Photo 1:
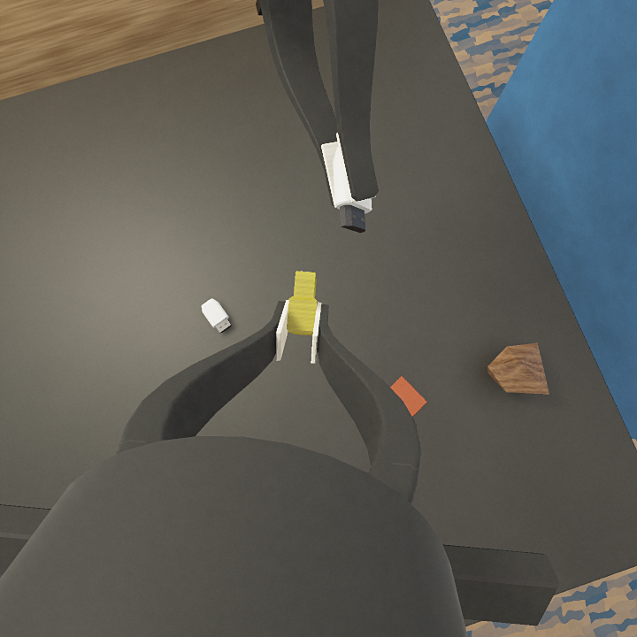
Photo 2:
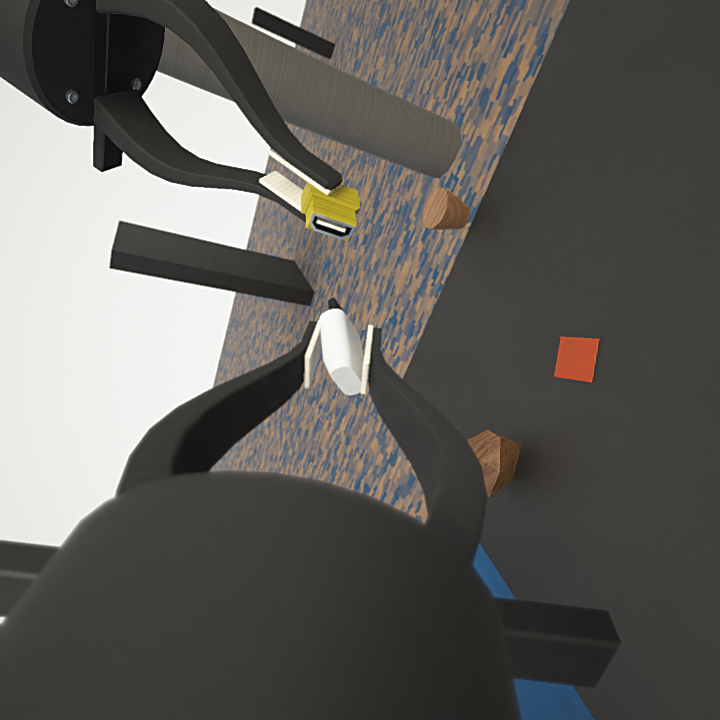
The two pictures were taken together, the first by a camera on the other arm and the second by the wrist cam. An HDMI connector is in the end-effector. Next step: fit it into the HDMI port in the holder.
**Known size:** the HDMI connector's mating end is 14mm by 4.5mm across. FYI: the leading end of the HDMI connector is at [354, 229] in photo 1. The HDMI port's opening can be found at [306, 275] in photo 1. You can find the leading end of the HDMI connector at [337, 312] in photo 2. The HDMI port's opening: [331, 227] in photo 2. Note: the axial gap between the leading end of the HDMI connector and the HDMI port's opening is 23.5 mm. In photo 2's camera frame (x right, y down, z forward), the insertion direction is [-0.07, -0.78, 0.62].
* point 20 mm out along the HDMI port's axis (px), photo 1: [310, 227]
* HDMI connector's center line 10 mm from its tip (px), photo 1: [353, 206]
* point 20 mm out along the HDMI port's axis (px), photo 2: [333, 262]
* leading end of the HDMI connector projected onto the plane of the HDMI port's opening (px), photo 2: [335, 270]
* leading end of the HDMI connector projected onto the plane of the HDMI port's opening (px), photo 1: [350, 282]

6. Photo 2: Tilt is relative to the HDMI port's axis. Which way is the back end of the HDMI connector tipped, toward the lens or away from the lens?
Toward the lens

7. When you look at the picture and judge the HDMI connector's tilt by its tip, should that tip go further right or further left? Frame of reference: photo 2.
The tip should go further right.

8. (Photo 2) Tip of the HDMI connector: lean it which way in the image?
Right

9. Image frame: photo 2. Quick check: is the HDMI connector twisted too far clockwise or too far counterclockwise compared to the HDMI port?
clockwise

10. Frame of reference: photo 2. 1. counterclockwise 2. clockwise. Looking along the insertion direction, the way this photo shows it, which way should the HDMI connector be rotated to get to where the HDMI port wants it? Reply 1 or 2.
1

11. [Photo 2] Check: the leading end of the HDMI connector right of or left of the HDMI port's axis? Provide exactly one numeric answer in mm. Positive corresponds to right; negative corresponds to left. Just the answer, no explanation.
1

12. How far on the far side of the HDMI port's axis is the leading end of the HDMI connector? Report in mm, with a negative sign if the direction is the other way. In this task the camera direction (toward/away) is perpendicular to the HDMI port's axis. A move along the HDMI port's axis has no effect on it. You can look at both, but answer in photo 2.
21

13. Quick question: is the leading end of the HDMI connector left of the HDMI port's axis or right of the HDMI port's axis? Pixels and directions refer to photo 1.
right

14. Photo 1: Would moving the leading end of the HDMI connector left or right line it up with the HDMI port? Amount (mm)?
19 mm left
